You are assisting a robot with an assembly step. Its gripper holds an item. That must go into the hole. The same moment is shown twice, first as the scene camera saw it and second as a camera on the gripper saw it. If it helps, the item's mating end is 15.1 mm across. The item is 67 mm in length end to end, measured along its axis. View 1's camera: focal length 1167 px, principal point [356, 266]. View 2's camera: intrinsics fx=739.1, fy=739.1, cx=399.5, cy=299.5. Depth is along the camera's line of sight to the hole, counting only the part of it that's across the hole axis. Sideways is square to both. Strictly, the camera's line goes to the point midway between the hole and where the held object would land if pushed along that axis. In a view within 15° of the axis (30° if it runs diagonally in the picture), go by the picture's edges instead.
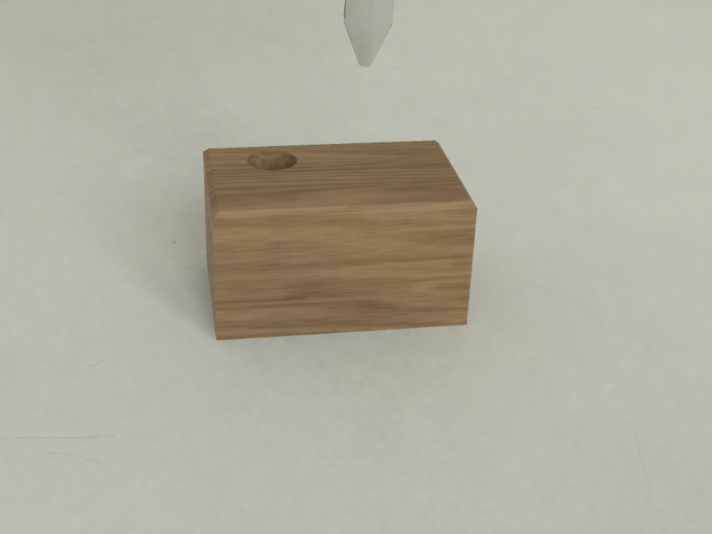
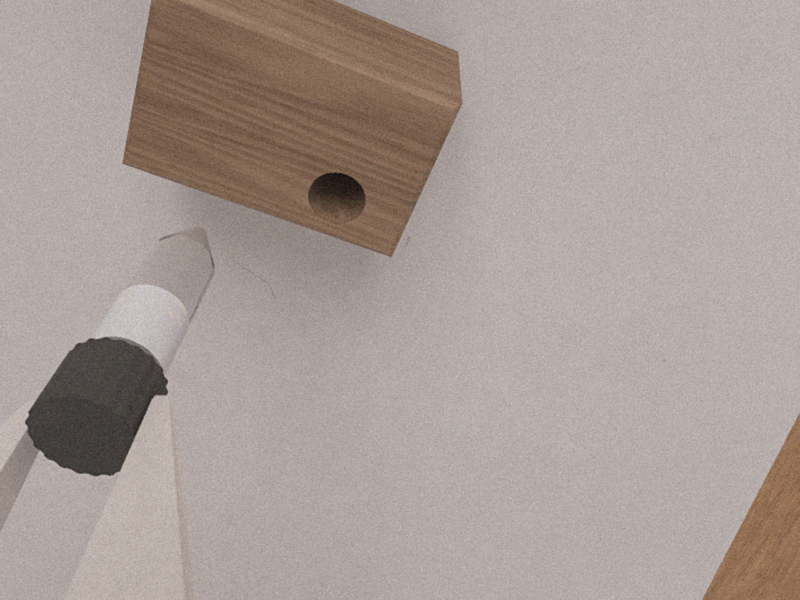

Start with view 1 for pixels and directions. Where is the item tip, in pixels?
[364, 64]
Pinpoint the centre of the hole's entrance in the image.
[272, 160]
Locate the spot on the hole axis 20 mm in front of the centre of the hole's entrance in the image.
[271, 100]
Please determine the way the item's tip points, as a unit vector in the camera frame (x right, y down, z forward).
[-0.06, 0.88, 0.48]
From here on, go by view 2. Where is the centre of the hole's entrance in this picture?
[336, 198]
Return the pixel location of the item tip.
[198, 233]
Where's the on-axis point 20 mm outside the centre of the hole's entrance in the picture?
[328, 236]
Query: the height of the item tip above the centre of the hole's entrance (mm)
29 mm
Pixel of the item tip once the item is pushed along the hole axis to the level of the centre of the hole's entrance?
[226, 178]
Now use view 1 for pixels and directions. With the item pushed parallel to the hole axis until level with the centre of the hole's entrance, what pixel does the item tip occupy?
[361, 150]
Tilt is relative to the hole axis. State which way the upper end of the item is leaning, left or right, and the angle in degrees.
Right, 1.8 degrees
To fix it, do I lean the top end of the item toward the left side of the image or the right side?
Left side
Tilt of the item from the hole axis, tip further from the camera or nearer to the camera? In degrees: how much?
Further, 0.1°
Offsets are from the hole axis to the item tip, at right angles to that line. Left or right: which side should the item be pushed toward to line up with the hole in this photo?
left
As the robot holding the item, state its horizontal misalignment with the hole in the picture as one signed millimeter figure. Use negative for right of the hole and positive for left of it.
-29 mm
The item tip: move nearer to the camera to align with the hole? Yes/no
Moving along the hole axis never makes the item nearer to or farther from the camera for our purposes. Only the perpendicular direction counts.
Yes
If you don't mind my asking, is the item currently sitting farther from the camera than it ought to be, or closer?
farther
